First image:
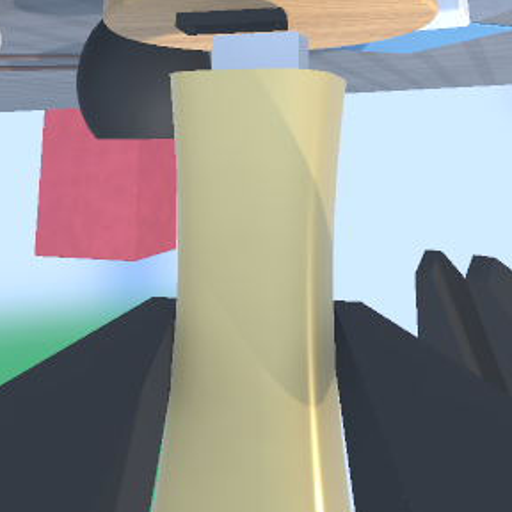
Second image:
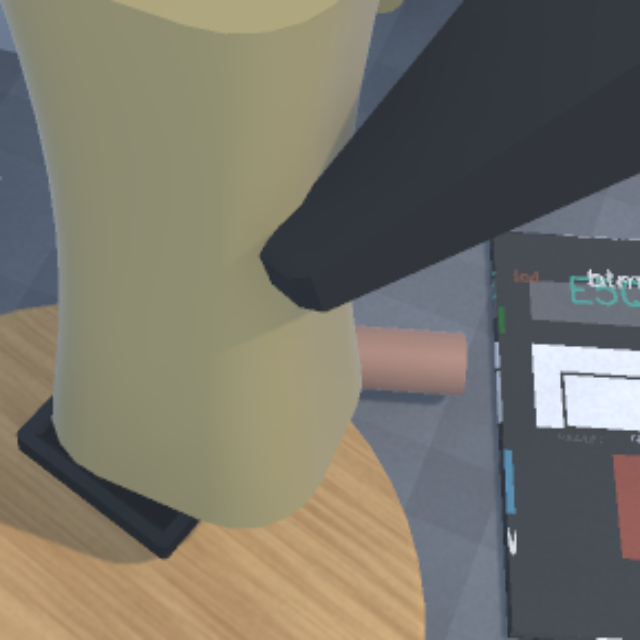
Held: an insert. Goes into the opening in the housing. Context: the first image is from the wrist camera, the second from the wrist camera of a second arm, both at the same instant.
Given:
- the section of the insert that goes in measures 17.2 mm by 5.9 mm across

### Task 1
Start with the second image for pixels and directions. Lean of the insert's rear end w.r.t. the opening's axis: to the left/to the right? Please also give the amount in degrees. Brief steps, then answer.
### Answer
Tip at [208, 428]
50 mm back along its center line: [200, 140]
If it were straight, that would be at [217, 151]
The difference has a component of 16.1 px to the left
At about 11.4 px/mm, that's 16.1 / 11.4 = 1.4 mm
Its rear end leans asin(1.4 / 50) = 2° that way, so its tip points to the right
=> Left, 2°
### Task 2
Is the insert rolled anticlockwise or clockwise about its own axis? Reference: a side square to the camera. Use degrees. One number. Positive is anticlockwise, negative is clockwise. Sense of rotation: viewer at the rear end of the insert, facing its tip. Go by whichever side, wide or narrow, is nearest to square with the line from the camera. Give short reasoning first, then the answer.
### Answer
Across its tip, its midline runs from [142, 400] to [277, 456]
Square to the camera, that would run from [134, 430] to [283, 426]
So it's rolled about 27° clockwise
=> -27
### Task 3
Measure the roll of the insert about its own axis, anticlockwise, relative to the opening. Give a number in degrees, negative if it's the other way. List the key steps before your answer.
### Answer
Across its tip, its midline runs from [142, 400] to [277, 456]
Matched to the opening, that would run from [151, 388] to [268, 470]
So it's rolled about 13° anticlockwise
=> 13
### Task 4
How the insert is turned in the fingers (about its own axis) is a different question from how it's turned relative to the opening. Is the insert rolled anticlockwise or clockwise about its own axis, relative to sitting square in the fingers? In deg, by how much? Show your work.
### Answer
Across its tip, its midline runs from [142, 400] to [277, 456]
Square in the fingers, that would run from [158, 381] to [261, 477]
So it's rolled about 21° anticlockwise
=> Anticlockwise, 21°
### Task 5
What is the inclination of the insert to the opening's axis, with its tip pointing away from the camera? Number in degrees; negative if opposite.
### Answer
-1
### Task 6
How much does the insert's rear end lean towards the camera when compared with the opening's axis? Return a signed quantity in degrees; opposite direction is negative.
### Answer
-1
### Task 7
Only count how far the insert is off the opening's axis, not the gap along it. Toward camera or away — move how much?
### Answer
1.6 mm toward the camera.
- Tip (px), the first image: [260, 36]
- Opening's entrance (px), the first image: [232, 28]
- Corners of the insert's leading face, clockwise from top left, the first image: [214, 35], [296, 31], [306, 36], [226, 40]
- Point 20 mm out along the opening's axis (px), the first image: [234, 129]
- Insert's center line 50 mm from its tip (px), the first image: [255, 329]
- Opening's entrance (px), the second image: [118, 457]
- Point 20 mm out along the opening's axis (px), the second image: [113, 364]
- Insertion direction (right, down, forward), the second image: [-0.01, 0.65, 0.76]
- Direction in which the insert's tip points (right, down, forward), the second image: [0.02, 0.67, 0.74]
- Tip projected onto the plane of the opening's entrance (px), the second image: [208, 442]
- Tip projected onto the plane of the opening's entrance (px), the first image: [259, 19]
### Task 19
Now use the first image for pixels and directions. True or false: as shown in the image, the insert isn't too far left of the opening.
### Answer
True
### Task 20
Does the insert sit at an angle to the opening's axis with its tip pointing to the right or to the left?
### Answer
Right
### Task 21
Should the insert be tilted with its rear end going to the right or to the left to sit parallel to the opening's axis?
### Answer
Right
